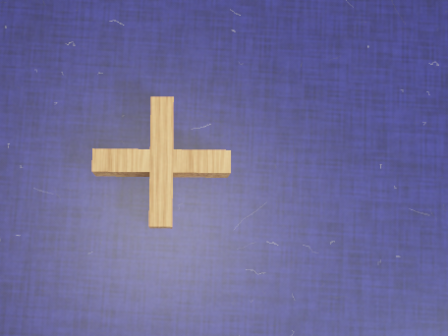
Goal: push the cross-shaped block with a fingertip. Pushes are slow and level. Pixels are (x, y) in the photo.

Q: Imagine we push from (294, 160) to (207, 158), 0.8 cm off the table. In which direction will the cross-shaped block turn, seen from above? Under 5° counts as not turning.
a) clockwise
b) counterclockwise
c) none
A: c
